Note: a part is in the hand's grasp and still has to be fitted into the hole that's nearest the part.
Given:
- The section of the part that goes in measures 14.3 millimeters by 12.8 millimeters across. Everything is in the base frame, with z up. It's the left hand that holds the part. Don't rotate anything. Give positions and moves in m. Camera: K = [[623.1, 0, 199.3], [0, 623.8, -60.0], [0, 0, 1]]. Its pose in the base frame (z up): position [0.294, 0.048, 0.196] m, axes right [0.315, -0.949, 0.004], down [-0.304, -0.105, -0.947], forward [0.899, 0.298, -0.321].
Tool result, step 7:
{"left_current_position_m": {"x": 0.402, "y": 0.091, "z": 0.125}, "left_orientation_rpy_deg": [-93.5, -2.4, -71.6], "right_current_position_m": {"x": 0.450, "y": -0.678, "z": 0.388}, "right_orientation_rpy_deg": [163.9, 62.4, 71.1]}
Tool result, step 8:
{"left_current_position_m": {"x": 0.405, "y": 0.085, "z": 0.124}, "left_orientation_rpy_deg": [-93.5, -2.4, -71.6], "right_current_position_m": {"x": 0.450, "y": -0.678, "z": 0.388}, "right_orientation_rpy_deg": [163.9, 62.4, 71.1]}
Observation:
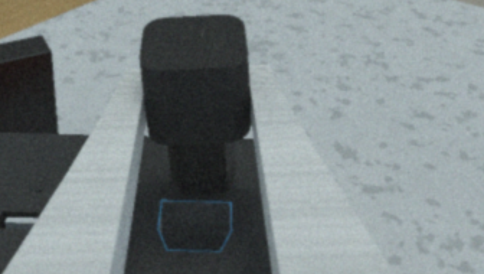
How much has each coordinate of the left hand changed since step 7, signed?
{"x": 0.003, "y": -0.006, "z": -0.001}

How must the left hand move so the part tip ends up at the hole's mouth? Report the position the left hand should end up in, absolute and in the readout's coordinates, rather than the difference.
{"x": 0.395, "y": 0.084, "z": 0.118}

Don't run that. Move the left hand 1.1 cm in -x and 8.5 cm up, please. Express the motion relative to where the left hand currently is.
{"x": -0.011, "y": 0.000, "z": 0.085}
